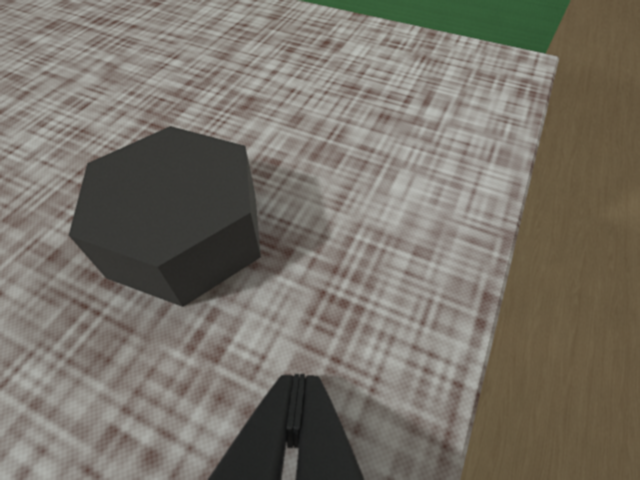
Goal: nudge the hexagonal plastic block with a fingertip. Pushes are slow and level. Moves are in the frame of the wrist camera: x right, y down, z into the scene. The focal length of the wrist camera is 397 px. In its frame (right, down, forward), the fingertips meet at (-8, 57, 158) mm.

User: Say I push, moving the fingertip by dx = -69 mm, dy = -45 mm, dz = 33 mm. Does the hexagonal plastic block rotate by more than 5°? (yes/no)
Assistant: yes

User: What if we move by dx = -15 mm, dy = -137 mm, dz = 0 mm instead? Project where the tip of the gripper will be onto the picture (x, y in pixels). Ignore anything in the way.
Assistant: (261, 37)
